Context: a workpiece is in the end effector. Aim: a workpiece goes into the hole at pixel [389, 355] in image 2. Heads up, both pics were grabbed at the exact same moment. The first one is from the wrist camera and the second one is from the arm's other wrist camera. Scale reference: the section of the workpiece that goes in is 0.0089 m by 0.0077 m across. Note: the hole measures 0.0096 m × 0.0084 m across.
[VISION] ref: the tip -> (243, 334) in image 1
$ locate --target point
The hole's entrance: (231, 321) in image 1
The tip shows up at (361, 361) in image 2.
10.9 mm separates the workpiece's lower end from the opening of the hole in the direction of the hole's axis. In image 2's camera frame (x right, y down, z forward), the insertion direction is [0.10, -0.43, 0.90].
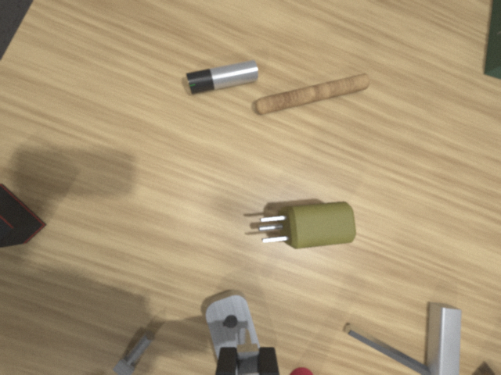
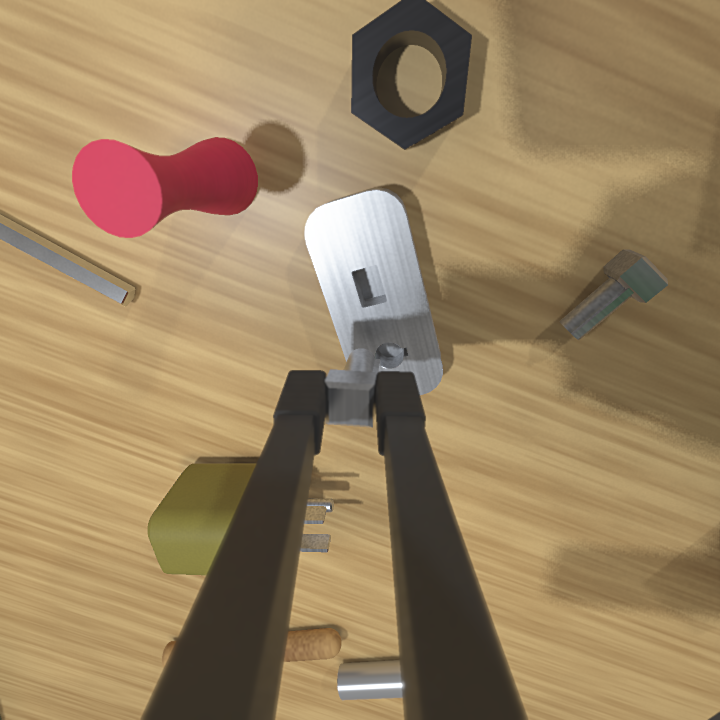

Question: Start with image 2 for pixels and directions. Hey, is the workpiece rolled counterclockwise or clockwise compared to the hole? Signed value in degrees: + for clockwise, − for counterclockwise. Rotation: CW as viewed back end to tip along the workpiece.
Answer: +17.3
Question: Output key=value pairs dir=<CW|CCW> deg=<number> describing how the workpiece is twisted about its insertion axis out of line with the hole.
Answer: dir=CW deg=17.3
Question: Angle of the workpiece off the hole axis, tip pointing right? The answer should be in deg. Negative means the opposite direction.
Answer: +1.1
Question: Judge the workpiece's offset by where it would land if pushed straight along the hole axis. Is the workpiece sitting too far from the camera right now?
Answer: No
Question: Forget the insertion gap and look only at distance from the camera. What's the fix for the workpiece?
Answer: Move it away from the camera.
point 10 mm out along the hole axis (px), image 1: (231, 329)
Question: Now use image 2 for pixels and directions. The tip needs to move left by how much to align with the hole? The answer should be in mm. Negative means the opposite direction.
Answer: -8
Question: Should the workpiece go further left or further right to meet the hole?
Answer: right
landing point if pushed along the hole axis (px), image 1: (242, 325)
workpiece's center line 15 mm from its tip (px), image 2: (354, 385)
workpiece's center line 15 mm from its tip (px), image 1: (246, 350)
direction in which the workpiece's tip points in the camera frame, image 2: [0.12, -0.38, 0.92]
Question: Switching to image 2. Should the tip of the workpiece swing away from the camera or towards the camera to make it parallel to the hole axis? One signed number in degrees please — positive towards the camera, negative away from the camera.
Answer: +2.5
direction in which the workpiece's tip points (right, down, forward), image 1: [-0.12, 0.05, 0.99]
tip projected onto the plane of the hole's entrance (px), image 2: (365, 345)
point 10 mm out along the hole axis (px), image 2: (388, 371)
